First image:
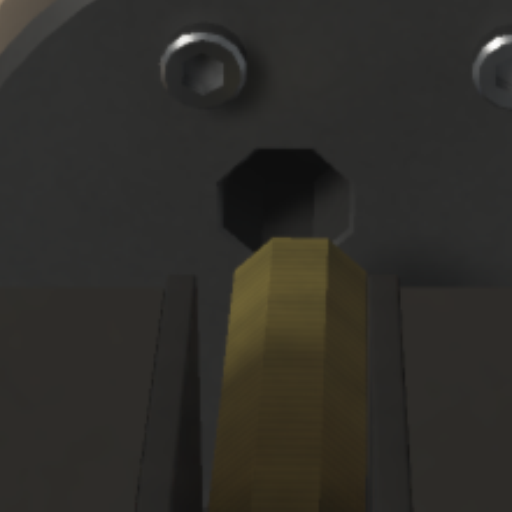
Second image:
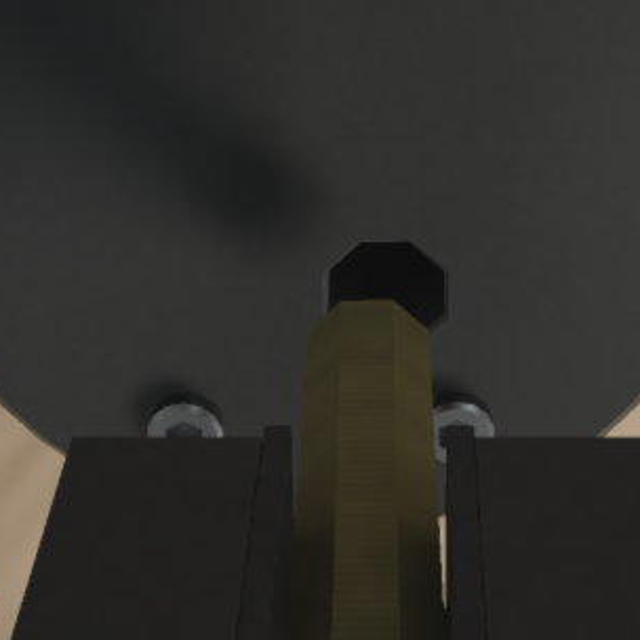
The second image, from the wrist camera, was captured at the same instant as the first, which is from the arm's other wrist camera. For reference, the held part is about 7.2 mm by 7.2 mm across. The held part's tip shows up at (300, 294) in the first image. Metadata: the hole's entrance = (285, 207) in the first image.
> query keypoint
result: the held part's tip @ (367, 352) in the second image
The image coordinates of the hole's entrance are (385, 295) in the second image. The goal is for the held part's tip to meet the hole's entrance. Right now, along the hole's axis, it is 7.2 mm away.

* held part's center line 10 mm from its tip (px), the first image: (293, 420)
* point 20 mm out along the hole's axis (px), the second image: (384, 508)
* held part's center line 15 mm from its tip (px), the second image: (367, 528)
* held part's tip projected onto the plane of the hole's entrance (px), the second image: (369, 286)
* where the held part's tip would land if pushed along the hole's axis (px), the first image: (303, 217)

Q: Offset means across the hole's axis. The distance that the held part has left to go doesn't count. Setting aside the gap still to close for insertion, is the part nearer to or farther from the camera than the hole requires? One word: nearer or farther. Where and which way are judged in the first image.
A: farther

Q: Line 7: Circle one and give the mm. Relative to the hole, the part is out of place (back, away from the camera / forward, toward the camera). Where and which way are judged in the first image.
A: Back, away from the camera, 1 mm

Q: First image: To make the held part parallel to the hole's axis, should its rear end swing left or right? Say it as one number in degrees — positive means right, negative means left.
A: 1

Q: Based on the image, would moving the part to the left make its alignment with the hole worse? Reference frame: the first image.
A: No
